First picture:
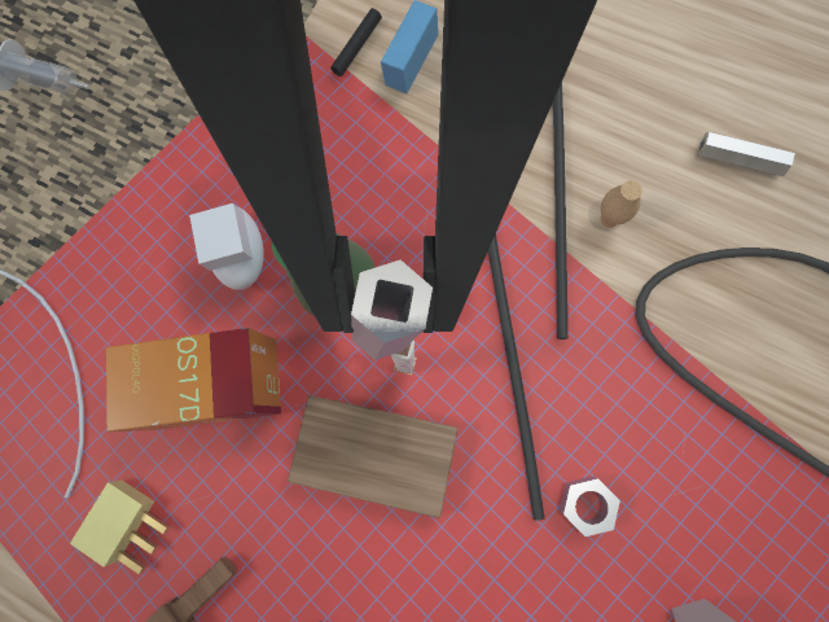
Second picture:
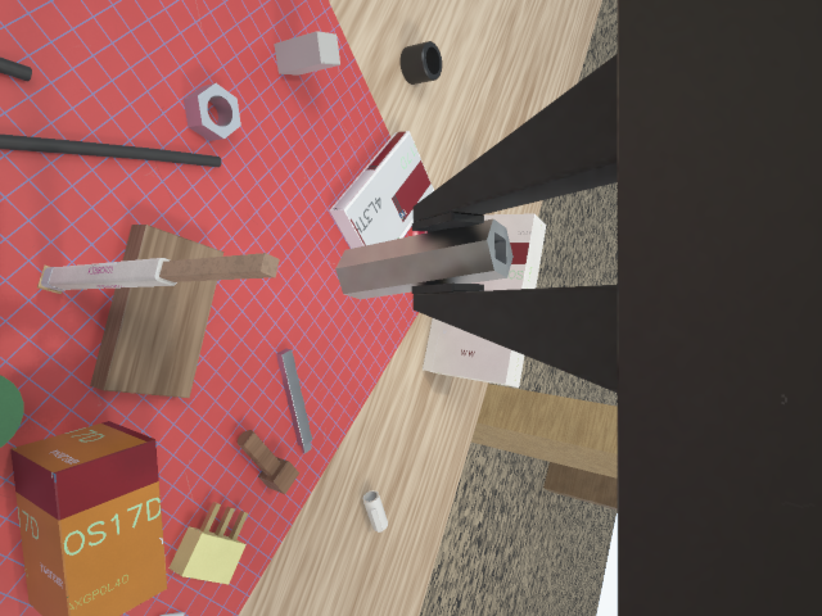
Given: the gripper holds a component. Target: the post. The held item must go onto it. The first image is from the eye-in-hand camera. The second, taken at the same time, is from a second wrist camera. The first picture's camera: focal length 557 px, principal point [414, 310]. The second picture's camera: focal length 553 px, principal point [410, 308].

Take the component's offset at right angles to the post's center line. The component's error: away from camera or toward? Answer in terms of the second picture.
Away from the camera.

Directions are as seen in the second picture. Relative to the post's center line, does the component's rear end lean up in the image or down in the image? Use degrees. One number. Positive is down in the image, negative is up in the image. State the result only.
-5.9

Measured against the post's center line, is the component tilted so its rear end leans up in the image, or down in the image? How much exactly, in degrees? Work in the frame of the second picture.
Up, 5.9°

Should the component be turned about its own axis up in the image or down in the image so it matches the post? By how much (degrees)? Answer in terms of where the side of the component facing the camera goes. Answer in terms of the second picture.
Up, 4.6°
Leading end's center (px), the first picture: [380, 331]
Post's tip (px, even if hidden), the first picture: [398, 328]
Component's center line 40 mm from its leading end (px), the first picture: [389, 307]
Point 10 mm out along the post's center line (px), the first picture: [397, 324]
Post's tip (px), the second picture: [270, 265]
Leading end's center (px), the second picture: [351, 275]
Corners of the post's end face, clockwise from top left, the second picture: [264, 252], [279, 259], [275, 278], [260, 271]
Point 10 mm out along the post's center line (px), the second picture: [292, 264]
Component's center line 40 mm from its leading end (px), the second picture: [473, 253]
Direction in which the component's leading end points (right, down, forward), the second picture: [-0.83, 0.11, 0.54]
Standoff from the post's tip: 29.5 mm
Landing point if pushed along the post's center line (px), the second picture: [281, 278]
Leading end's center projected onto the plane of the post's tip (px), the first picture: [386, 344]

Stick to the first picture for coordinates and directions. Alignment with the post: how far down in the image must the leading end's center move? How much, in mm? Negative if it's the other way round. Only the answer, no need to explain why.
-4.9

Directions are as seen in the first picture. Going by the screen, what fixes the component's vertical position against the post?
Bring it higher
